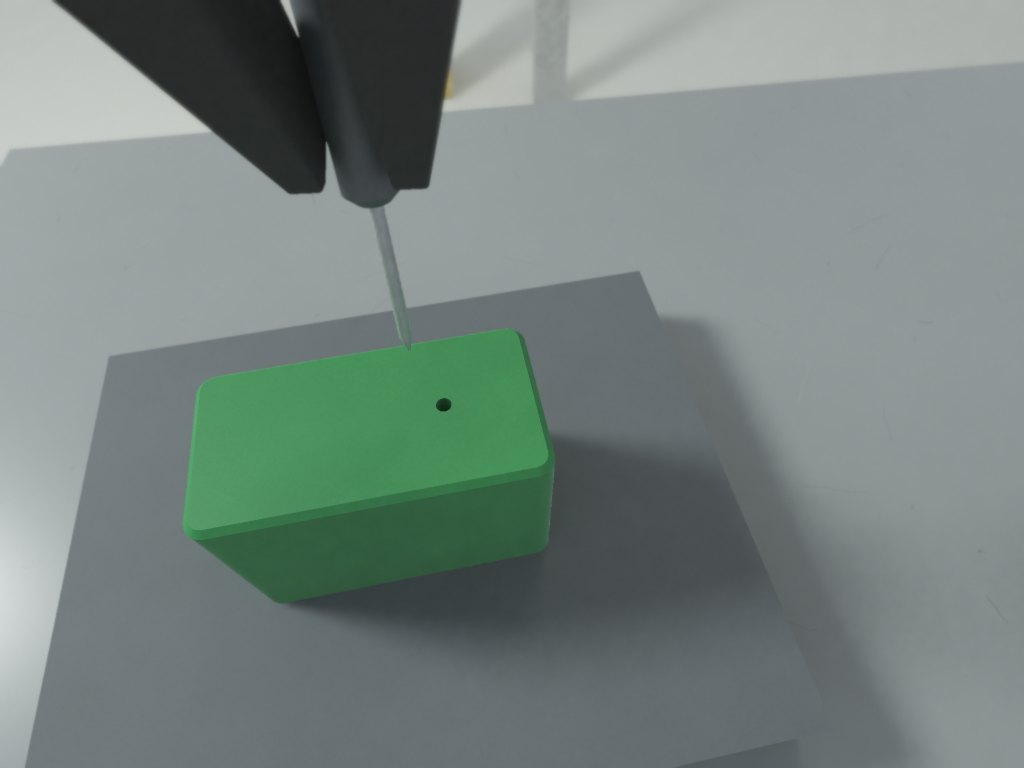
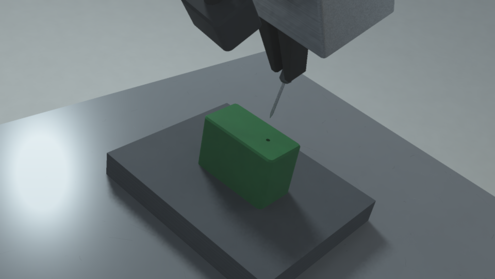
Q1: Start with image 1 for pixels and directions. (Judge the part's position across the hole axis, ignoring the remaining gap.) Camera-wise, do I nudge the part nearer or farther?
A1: nearer
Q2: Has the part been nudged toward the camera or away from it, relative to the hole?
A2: Away from it
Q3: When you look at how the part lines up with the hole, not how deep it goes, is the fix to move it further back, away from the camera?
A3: No
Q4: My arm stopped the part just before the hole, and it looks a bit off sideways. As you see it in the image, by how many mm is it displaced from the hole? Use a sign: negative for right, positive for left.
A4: +4 mm
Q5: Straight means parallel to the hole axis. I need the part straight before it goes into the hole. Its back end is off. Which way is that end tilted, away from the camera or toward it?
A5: Away from the camera.
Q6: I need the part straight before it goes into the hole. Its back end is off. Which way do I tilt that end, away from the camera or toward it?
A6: Toward the camera.
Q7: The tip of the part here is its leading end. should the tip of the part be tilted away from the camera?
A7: yes
